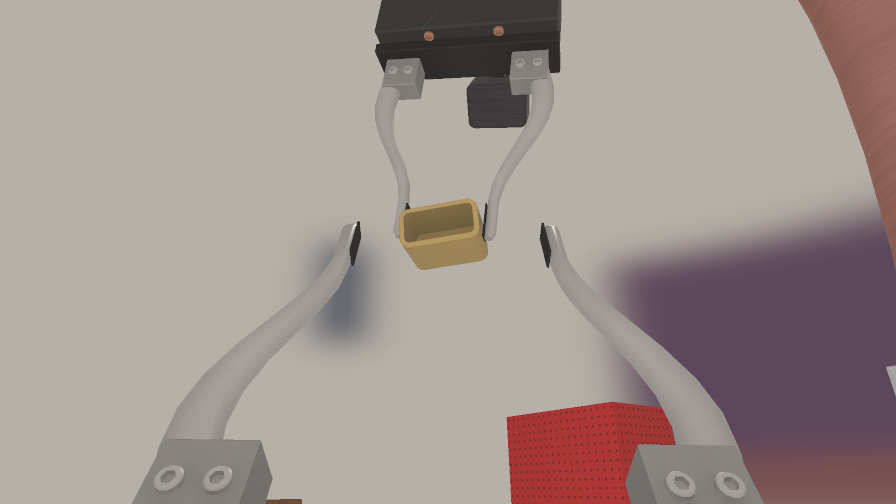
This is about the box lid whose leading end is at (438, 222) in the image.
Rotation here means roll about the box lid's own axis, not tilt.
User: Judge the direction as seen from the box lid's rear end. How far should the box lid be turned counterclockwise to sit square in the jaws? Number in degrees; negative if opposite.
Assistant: 11
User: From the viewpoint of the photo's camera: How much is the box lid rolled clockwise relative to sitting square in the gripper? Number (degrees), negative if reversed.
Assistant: -11
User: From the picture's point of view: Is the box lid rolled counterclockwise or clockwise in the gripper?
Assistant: Counterclockwise
